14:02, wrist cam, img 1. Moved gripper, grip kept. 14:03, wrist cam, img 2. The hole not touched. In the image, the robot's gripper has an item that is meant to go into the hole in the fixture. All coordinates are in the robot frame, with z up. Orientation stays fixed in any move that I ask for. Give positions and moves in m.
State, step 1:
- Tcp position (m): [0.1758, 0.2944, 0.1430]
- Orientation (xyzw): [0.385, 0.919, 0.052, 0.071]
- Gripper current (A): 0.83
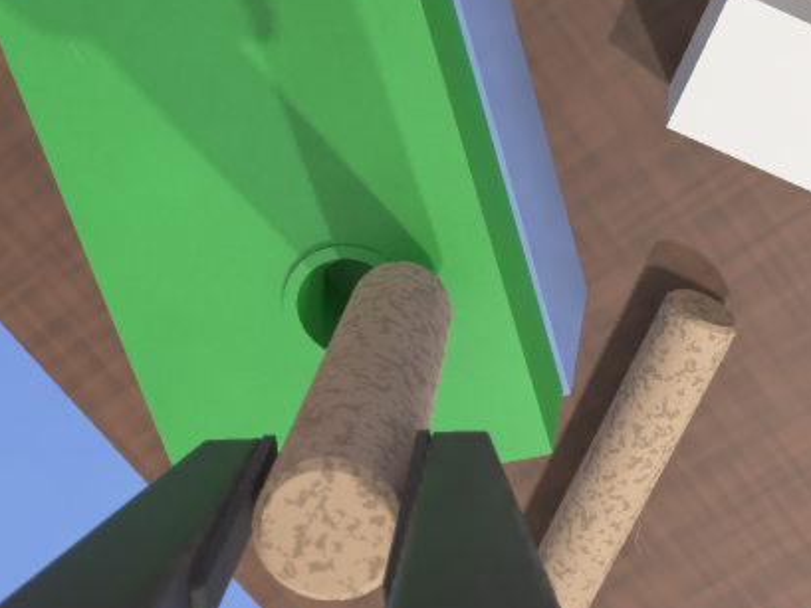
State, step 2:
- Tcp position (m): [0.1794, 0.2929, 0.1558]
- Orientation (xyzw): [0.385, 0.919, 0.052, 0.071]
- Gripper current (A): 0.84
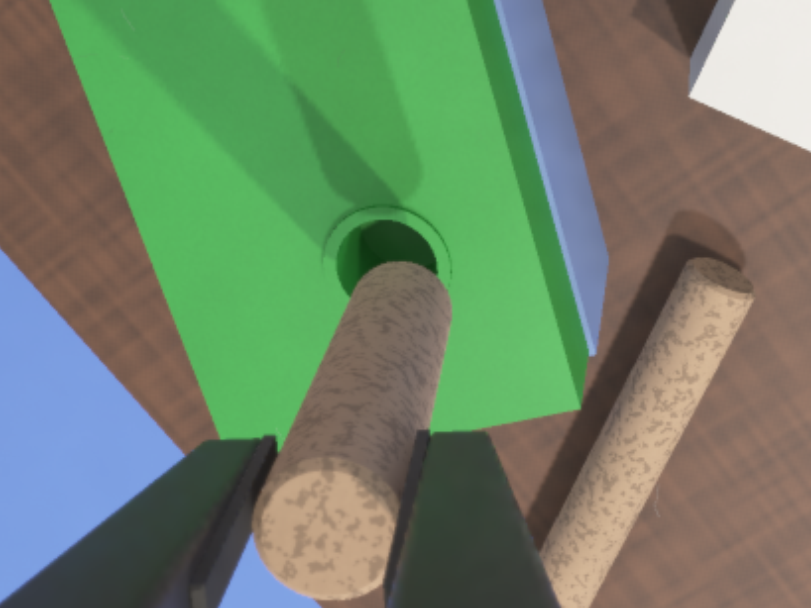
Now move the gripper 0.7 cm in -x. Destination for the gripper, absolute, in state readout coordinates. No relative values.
[0.1724, 0.2929, 0.1558]
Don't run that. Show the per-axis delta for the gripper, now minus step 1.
[0.0036, -0.0015, 0.0128]
